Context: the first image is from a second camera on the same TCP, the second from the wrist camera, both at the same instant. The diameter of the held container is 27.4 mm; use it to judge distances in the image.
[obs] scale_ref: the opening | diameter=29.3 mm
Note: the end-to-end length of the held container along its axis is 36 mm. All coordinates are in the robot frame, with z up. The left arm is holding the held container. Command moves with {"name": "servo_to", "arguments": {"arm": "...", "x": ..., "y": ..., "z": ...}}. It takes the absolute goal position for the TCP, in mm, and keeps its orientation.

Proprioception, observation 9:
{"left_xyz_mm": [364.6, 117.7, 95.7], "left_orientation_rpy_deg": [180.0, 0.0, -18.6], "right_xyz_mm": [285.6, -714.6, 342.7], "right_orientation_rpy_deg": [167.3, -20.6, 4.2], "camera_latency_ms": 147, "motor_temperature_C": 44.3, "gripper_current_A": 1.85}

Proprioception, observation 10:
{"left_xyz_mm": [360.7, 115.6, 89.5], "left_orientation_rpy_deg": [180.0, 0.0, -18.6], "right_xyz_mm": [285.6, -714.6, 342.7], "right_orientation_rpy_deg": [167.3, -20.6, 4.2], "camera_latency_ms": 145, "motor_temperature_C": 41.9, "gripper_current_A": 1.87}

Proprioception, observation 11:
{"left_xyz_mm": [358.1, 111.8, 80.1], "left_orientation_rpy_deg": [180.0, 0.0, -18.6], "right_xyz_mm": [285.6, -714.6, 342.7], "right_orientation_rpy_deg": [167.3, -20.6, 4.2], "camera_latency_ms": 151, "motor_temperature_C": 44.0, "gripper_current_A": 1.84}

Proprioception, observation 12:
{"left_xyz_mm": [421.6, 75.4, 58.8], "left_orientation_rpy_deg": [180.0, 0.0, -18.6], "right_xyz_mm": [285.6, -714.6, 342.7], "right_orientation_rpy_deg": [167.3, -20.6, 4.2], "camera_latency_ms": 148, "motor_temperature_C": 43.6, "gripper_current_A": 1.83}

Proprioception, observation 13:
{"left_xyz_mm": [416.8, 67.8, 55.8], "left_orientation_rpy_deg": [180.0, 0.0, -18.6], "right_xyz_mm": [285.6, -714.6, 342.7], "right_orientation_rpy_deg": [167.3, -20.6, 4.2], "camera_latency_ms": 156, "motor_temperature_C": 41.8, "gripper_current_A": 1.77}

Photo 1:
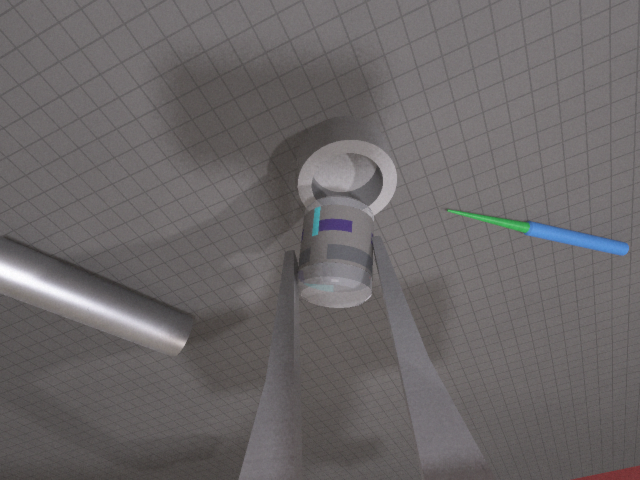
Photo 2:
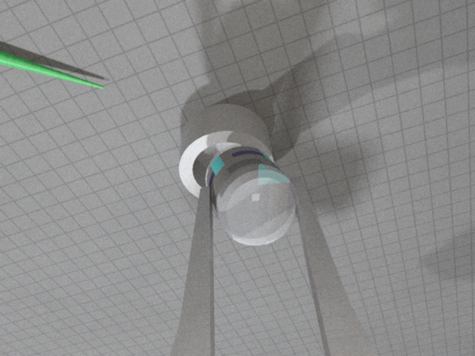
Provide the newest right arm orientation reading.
[167.3, -20.6, 4.2]
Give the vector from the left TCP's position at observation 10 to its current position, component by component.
[56.1, -47.8, -33.7]
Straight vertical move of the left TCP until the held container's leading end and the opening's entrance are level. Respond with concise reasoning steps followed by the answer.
Now at [416.8, 67.8, 55.8]
Move by [0.0, 0.0, -10.3]
x: 416.8 + 0.0 = 416.8
y: 67.8 + 0.0 = 67.8
z: 55.8 - 10.3 = 45.5
Answer: {"name": "servo_to", "arguments": {"arm": "left", "x": 416.8, "y": 67.8, "z": 45.5}}
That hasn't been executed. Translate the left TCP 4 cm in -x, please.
{"name": "servo_to", "arguments": {"arm": "left", "x": 376.8, "y": 67.8, "z": 55.8}}
